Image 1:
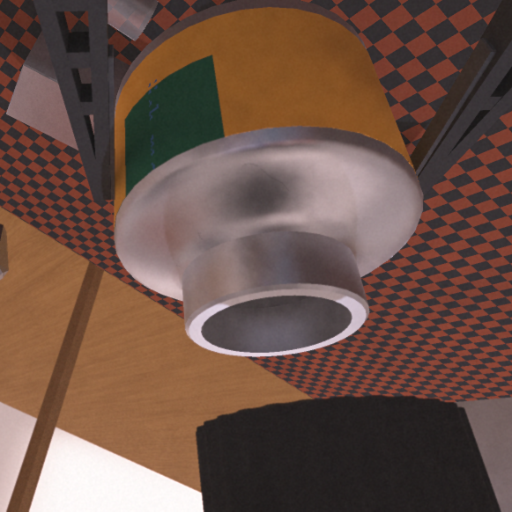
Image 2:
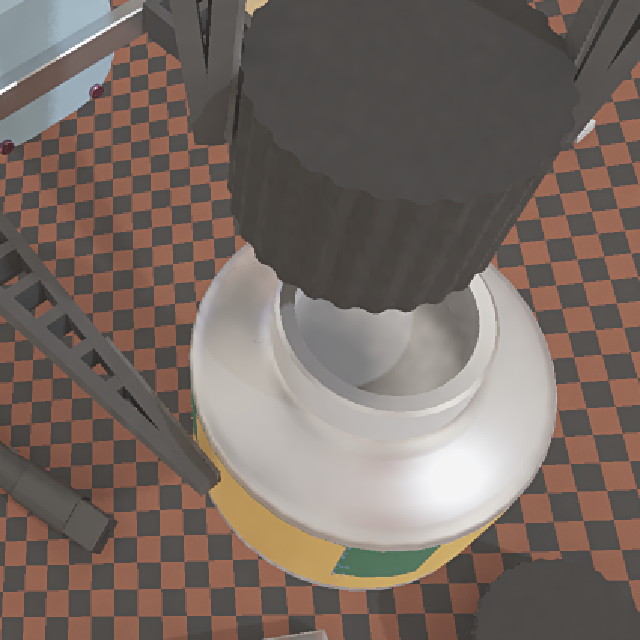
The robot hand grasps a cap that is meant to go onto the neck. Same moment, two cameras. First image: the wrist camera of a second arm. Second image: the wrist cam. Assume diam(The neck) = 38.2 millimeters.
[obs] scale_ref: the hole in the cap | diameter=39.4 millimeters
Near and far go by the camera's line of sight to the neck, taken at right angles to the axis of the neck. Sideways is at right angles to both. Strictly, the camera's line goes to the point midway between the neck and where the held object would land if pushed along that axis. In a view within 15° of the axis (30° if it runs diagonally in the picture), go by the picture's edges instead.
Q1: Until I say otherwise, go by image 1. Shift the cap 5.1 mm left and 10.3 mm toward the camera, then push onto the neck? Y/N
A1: No. That move goes the wrong way. Shift the cap 5.1 mm left and 10.3 mm away from the camera. Then push it straight on.
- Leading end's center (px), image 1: [320, 426]
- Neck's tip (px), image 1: [273, 327]
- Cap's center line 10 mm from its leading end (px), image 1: [333, 489]
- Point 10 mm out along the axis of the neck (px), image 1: [281, 372]
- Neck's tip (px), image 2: [385, 310]
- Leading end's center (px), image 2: [363, 190]
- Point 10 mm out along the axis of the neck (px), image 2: [395, 283]
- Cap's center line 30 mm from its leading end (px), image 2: [404, 66]
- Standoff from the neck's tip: 23.5 mm
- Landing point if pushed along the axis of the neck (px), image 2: [345, 260]
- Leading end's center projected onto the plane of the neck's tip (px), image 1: [295, 304]
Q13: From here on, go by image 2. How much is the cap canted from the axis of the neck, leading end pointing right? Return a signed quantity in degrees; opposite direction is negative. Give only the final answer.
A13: -2
